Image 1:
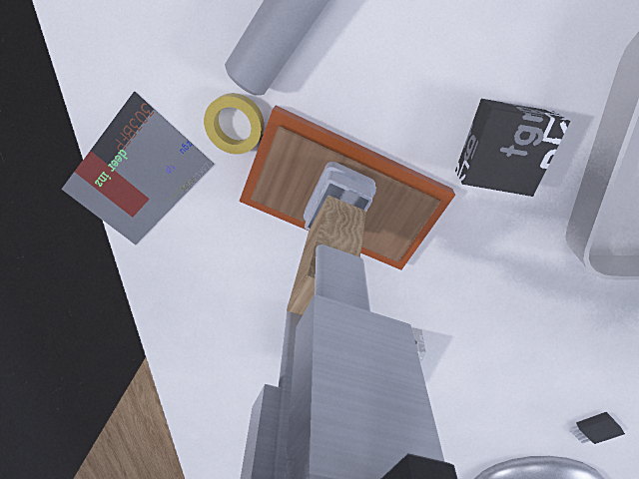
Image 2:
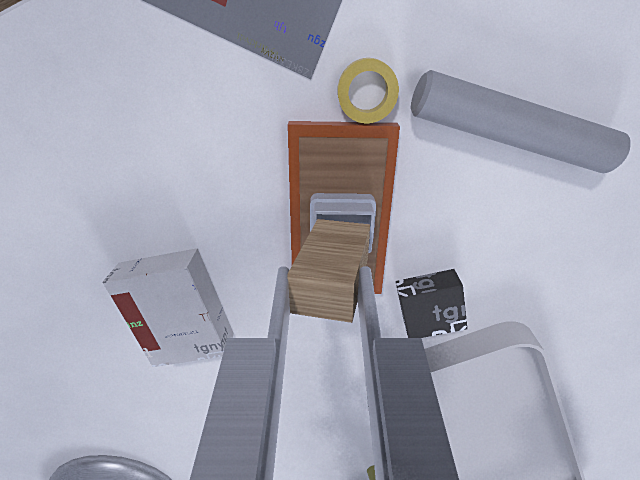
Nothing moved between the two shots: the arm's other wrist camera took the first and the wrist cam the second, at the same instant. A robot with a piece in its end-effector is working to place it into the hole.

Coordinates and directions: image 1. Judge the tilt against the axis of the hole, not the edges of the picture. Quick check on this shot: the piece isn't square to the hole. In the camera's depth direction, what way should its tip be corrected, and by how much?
Away from the camera, 12°
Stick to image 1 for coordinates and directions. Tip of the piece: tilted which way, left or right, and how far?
4° to the right
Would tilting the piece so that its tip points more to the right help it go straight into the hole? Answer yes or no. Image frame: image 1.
no
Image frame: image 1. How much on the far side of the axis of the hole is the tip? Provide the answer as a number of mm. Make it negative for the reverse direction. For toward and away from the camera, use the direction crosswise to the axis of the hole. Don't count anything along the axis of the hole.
0.4
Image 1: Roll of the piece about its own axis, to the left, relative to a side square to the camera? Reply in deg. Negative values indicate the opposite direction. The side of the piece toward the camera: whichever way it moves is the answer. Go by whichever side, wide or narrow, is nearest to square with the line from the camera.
-14
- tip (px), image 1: (336, 221)
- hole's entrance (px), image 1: (337, 214)
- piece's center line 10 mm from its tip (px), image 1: (333, 235)
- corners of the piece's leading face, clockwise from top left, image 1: (327, 194), (366, 210), (343, 245), (308, 230)
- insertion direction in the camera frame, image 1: [0.08, -0.53, 0.84]
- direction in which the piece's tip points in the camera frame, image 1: [0.16, -0.69, 0.70]
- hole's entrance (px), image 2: (343, 233)
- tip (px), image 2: (342, 239)
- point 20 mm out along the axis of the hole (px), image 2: (345, 252)
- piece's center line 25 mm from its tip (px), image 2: (333, 265)
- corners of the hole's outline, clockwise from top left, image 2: (316, 214), (371, 214), (368, 251), (316, 250)
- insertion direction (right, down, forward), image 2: [0.00, -0.49, 0.87]
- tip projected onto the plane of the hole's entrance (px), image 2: (342, 233)
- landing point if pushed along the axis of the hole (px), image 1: (337, 214)
